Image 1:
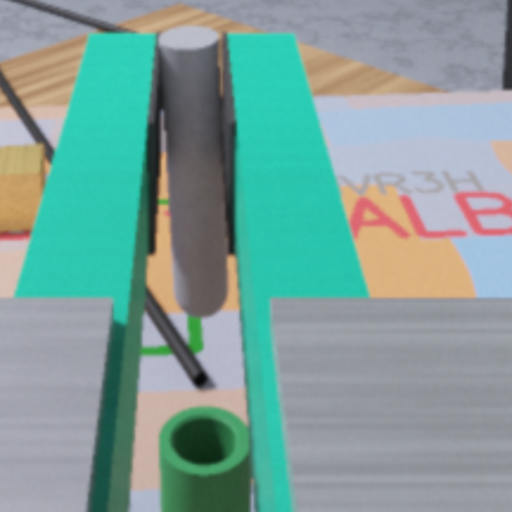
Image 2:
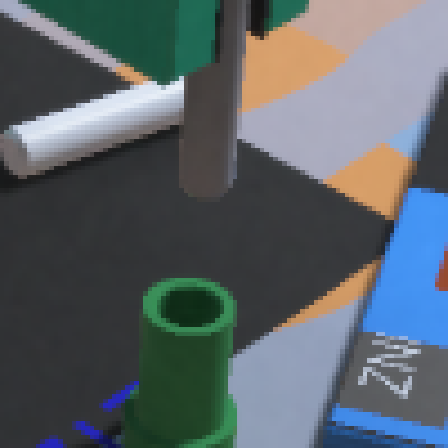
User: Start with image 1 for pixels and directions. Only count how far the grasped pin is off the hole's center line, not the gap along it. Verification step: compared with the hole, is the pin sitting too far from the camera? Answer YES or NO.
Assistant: YES
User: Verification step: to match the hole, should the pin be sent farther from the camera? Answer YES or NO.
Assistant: NO
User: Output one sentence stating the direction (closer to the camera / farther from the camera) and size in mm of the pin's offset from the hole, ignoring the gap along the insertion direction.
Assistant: The pin is 1 mm farther from the camera.
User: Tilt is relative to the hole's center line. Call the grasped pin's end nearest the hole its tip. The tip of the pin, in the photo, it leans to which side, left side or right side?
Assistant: right
